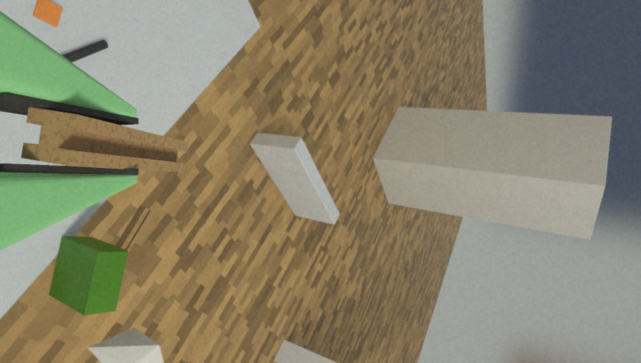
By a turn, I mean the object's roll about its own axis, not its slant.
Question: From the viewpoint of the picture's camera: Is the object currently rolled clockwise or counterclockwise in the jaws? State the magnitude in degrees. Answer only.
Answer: Clockwise, 9°
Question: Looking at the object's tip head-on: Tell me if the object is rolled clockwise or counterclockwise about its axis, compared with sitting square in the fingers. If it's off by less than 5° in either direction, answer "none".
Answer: Counterclockwise
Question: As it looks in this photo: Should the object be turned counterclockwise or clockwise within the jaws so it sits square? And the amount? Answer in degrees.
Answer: Counterclockwise, 9°
